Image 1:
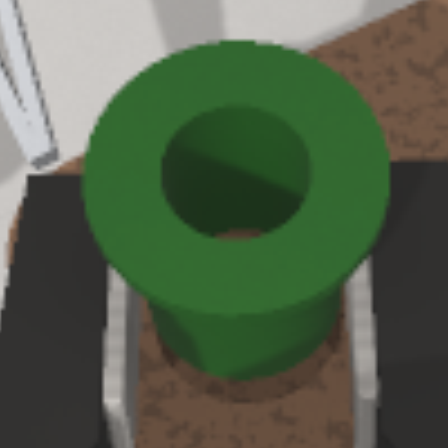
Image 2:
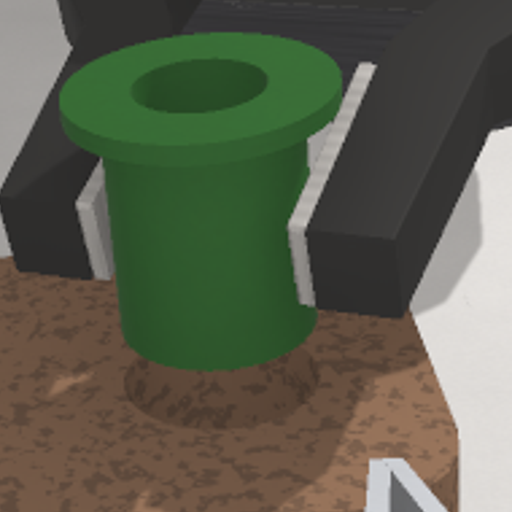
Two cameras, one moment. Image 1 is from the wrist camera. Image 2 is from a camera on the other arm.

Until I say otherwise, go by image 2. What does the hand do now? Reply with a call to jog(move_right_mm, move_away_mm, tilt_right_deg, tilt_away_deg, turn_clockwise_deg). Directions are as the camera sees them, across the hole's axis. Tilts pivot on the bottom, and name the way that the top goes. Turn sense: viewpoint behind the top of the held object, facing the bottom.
jog(-0.1, 0.1, 1, 1, 0)

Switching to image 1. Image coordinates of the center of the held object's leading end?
(244, 288)

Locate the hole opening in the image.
(248, 312)

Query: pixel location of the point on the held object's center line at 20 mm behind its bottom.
(237, 195)

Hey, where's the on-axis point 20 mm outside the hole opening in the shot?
(239, 232)

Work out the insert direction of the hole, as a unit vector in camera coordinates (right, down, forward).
[0.11, 0.44, 0.89]

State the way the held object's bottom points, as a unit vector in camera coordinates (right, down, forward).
[0.09, 0.46, 0.88]

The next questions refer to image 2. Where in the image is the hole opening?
(221, 376)

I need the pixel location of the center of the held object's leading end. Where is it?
(218, 319)

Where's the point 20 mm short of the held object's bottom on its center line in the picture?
(202, 129)

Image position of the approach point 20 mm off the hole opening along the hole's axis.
(209, 191)

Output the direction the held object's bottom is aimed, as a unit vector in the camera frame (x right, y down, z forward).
[0.11, 0.88, 0.46]

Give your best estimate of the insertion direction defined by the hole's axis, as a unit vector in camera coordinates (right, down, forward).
[0.09, 0.89, 0.45]

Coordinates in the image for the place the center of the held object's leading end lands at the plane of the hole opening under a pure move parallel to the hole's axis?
(222, 377)

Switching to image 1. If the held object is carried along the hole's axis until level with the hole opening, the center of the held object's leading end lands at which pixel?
(246, 312)
